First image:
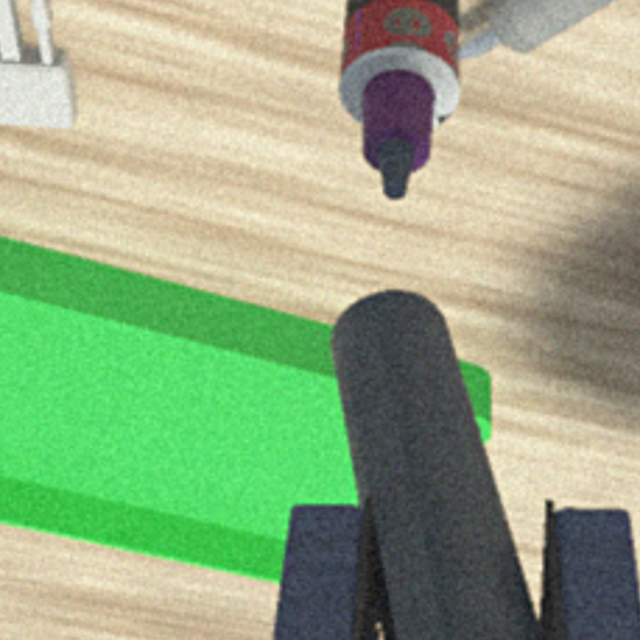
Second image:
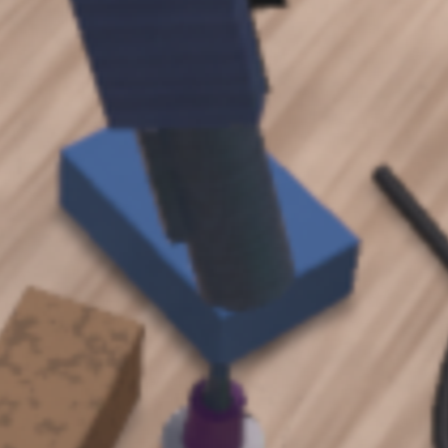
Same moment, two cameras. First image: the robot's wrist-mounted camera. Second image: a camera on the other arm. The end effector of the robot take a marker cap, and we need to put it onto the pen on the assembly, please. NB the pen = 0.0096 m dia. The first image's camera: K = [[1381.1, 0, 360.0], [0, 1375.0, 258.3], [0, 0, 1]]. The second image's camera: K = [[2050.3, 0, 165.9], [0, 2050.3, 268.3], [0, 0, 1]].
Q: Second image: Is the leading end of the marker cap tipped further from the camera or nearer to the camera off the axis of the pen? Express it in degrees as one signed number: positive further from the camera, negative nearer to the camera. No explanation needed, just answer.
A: -12
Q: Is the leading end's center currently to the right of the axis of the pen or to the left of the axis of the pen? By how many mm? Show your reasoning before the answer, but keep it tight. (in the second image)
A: Leading end at [247, 281], pen at [220, 369]
Gap along the axis ≈ 20.4 mm
Pushed straight on, it lands at [236, 372]
Its miss has a component of 16.8 px to the right
Scale that way ≈ 6.88 px/mm
Offset = 16.8 / 6.88 = 2.4 mm
=> 2.4 mm right
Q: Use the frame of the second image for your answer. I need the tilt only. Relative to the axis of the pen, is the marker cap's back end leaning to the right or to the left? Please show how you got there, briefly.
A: Leading end at [247, 281]
20 mm back along its center line: [215, 161]
If it were straight, that would be at [258, 182]
The difference has a component of 44.8 px to the left
At about 7.62 px/mm, that's 44.8 / 7.62 = 5.9 mm
Its back end leans asin(5.9 / 20) = 17° that way, so its leading end points to the right
=> left
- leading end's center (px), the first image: [389, 337]
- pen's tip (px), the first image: [394, 192]
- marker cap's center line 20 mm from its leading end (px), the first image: [416, 449]
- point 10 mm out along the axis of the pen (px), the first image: [391, 254]
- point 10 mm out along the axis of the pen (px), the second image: [224, 326]
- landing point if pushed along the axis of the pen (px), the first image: [394, 205]
